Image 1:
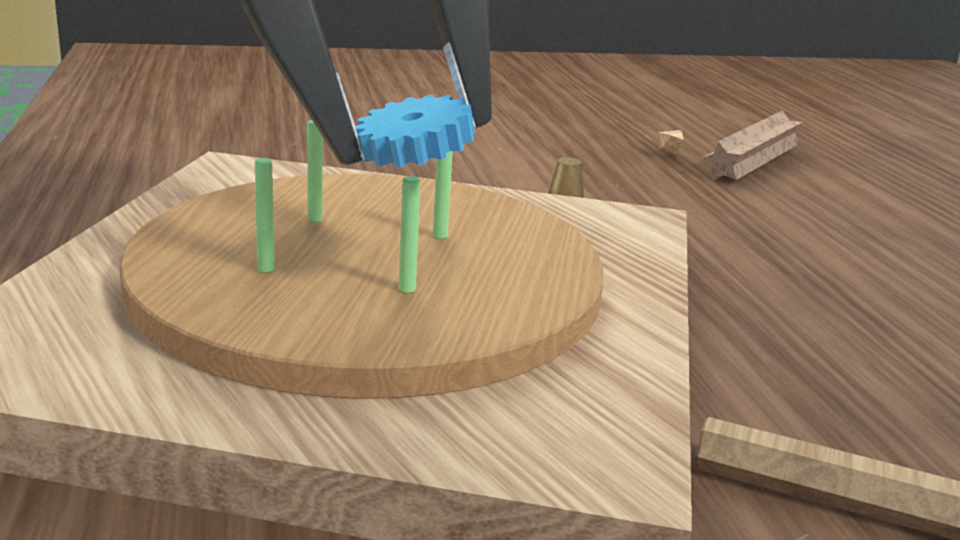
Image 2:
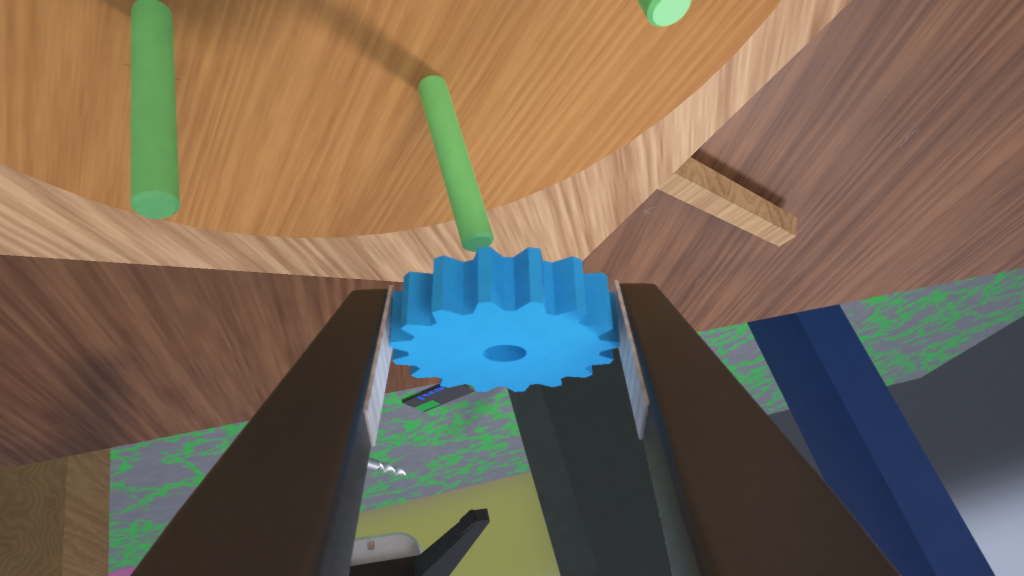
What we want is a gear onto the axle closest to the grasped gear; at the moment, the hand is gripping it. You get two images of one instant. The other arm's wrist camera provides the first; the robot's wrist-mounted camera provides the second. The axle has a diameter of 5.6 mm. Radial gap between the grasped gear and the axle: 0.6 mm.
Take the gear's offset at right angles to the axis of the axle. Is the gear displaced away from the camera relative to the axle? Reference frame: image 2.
Yes
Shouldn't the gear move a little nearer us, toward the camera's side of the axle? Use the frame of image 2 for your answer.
Yes
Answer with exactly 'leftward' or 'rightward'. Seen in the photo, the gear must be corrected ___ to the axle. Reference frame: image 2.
leftward
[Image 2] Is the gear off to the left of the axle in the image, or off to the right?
It's off to the right.
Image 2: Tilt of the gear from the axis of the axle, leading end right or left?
right
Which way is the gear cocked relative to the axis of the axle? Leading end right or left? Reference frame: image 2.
right
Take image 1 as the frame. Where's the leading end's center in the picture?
(417, 142)
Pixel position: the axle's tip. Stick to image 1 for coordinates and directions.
(411, 178)
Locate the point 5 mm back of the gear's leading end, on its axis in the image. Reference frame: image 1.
(414, 127)
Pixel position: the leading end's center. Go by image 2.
(503, 304)
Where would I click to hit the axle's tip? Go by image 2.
(478, 244)
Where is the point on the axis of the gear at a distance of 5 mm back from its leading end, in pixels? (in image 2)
(504, 332)
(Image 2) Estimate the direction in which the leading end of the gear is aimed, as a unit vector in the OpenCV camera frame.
[-0.03, -0.88, 0.48]
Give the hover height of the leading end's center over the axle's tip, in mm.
11.7 mm
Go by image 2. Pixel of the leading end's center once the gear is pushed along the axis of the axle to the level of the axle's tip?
(486, 245)
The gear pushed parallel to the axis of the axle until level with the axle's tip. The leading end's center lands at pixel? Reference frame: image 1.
(416, 179)
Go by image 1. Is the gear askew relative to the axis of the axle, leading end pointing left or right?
right
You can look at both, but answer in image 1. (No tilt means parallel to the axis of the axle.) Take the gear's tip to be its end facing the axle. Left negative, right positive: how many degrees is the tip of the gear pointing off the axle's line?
13°
